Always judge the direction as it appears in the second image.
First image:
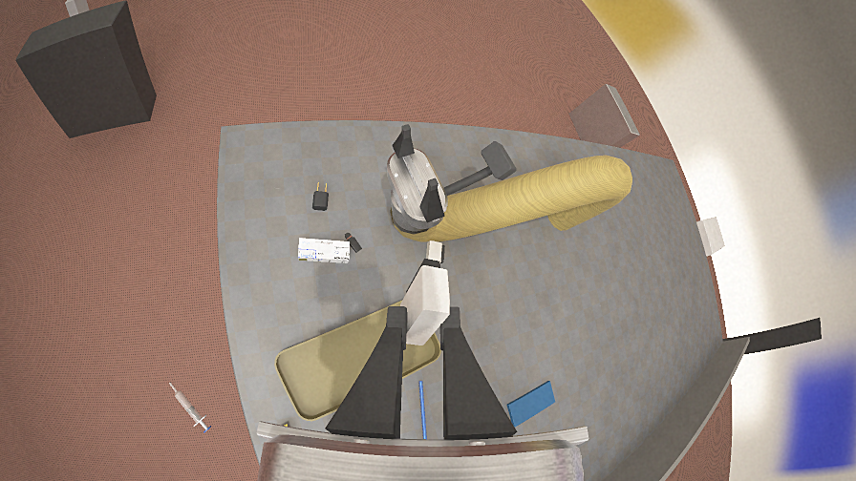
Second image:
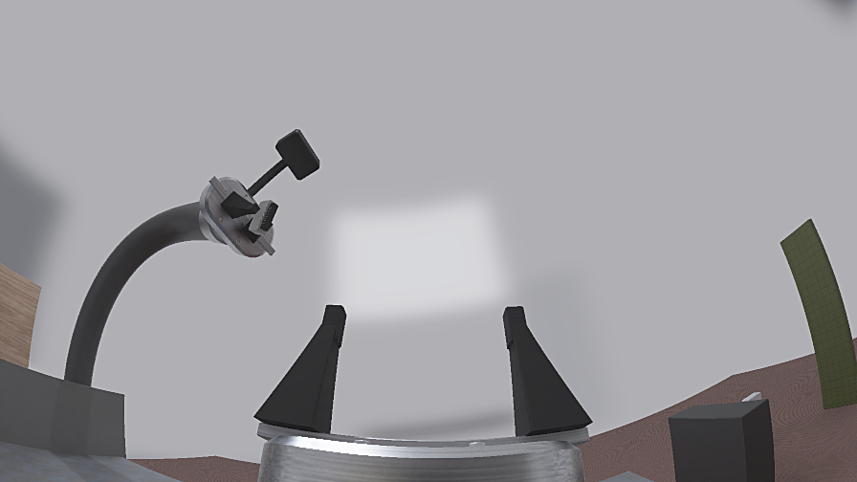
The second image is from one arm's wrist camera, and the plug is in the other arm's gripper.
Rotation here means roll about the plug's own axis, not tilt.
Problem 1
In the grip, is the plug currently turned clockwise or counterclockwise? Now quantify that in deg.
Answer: counterclockwise, 20°
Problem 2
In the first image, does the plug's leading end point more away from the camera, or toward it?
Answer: away
